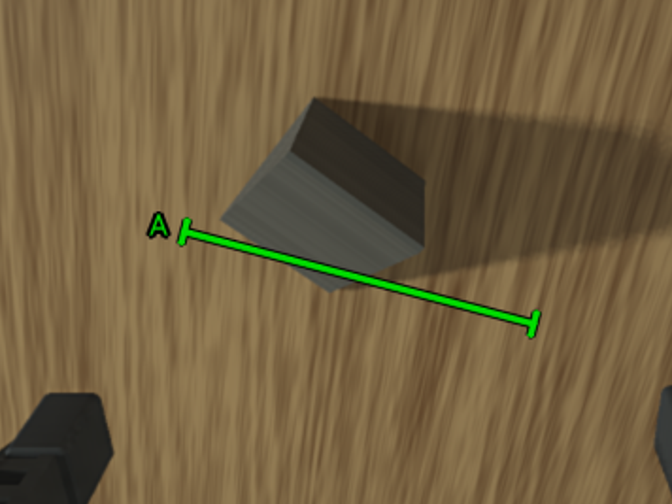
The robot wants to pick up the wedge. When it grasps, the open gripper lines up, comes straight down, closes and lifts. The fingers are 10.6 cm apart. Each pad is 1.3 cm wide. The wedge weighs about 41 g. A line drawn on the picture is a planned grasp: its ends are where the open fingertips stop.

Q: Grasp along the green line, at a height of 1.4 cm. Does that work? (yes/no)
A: no
